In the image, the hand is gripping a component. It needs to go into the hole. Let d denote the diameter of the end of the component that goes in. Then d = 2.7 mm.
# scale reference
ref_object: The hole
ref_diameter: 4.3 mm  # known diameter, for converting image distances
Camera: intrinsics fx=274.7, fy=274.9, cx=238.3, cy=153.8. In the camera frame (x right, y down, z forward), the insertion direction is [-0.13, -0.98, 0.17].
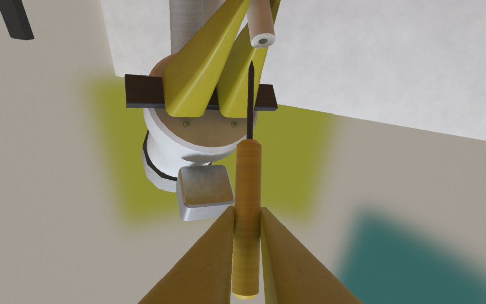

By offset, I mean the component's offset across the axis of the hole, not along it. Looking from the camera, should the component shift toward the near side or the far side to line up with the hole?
Near side
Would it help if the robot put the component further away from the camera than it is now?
No
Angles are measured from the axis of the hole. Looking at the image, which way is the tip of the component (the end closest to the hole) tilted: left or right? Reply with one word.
right
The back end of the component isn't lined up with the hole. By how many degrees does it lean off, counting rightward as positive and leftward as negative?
-9°
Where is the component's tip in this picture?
(251, 60)
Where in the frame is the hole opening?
(263, 41)
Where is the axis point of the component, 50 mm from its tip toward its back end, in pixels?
(248, 172)
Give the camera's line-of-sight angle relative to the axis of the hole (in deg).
59 degrees
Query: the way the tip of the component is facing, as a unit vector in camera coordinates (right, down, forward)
[0.03, -0.99, 0.16]
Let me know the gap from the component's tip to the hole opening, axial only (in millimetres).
6.6 mm
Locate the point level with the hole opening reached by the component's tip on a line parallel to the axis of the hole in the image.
(249, 47)
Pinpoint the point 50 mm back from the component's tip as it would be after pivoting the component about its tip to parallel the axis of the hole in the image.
(267, 171)
